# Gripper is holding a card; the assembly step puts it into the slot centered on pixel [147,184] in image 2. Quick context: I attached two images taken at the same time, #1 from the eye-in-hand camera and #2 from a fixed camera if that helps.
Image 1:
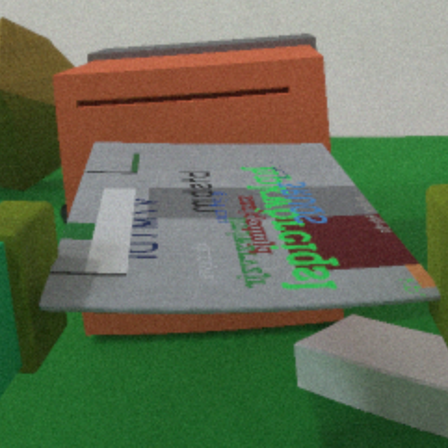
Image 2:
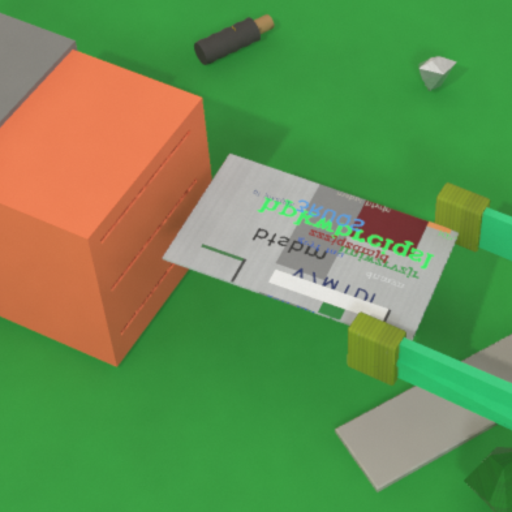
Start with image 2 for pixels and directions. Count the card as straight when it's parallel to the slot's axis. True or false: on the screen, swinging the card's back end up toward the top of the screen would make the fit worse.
True
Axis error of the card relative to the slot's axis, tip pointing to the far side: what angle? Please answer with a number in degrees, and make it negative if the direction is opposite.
-7
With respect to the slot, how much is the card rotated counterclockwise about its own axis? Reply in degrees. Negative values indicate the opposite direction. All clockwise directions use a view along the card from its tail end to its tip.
-6
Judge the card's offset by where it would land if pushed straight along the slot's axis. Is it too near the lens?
No
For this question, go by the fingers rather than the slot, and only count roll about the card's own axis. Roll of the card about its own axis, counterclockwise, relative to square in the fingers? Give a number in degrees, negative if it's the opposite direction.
-5
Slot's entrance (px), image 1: [182, 98]
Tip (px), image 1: [209, 145]
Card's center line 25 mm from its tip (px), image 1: [215, 176]
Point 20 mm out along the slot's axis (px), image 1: [173, 108]
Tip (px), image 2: [197, 204]
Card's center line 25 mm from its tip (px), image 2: [265, 227]
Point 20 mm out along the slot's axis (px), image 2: [199, 204]
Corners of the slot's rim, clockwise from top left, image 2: [188, 131], [188, 134], [103, 240], [103, 237]
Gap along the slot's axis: 0.0140 m
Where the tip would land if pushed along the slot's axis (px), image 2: [161, 190]
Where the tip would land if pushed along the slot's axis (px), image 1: [212, 135]
